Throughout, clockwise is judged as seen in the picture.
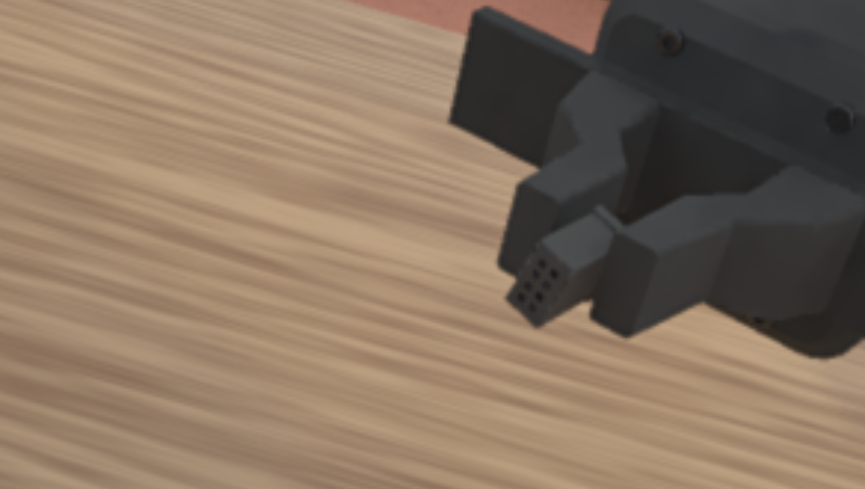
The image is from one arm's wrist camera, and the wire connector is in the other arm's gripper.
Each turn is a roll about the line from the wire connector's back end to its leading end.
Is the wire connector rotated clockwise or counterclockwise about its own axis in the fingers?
Clockwise
